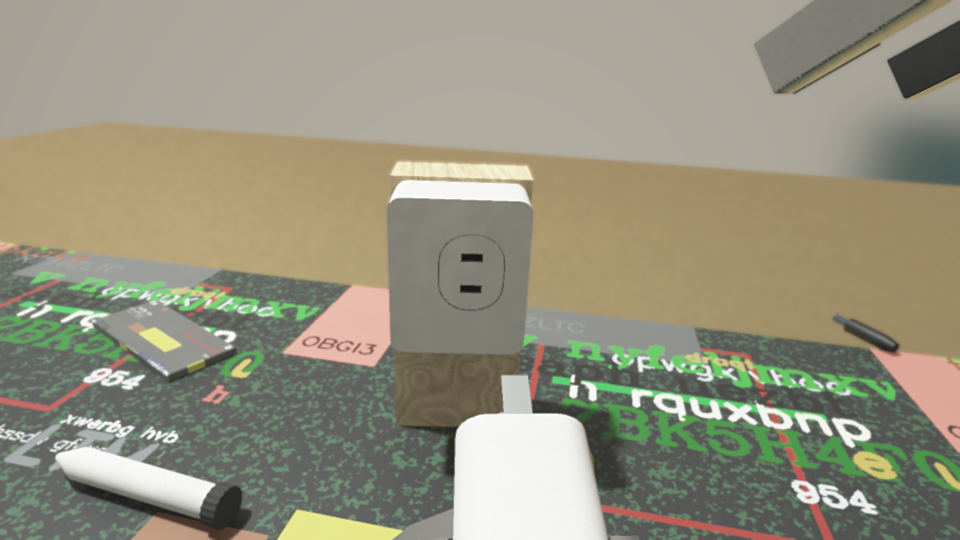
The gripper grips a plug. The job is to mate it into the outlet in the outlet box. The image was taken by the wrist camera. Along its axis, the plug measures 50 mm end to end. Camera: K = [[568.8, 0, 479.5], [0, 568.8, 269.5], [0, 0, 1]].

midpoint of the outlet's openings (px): [471, 273]
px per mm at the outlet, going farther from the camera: 2.5
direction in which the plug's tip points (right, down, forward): [-0.02, -0.55, 0.83]
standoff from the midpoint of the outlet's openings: 77.5 mm
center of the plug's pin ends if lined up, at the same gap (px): [472, 395]
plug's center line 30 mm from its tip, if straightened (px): [524, 483]
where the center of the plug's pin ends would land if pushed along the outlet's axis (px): [498, 273]

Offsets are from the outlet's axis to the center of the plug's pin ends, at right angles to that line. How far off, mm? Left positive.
-10.2 mm

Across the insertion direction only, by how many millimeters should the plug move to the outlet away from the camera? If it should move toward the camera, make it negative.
-0.8 mm

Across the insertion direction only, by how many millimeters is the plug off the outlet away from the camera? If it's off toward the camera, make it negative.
+0.8 mm

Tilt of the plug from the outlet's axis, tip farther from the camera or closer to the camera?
closer

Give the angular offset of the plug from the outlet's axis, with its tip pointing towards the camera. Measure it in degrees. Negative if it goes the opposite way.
11

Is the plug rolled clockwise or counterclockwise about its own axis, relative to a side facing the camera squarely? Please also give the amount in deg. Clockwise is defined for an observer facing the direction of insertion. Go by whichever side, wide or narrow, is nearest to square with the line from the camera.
clockwise, 6°
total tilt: 11°
